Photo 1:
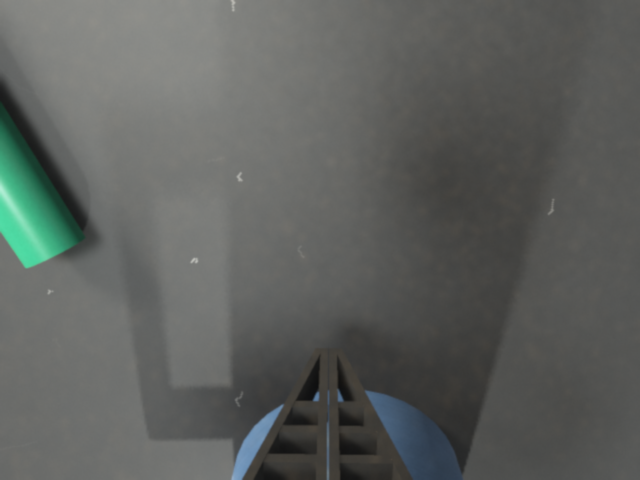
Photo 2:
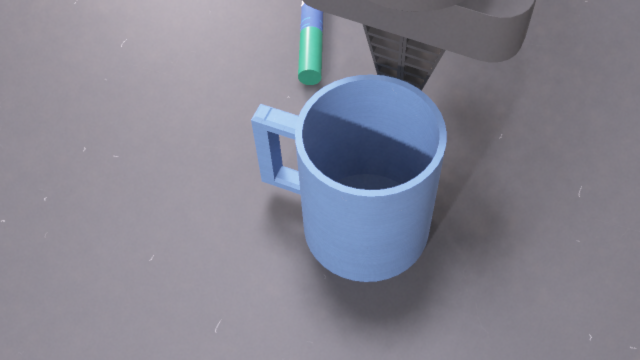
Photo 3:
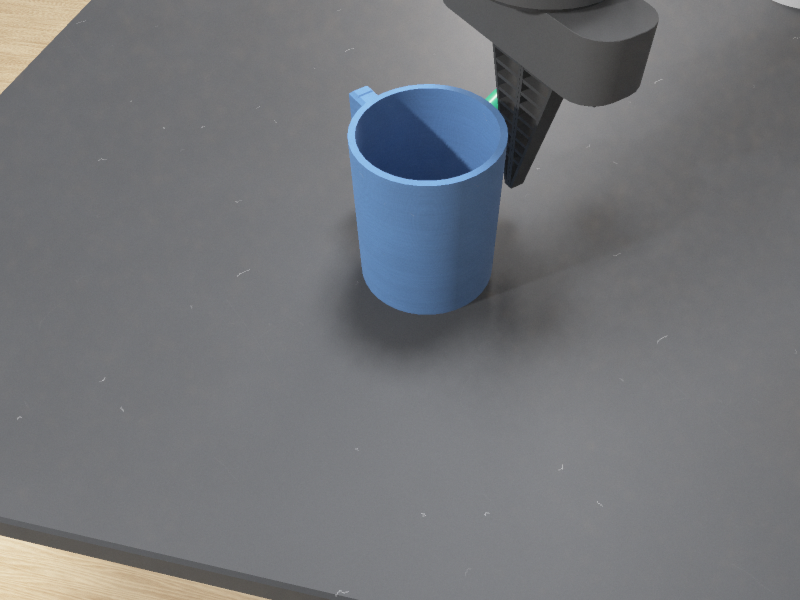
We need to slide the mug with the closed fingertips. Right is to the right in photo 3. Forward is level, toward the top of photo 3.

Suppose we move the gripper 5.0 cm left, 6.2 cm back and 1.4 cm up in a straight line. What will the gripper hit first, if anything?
The mug
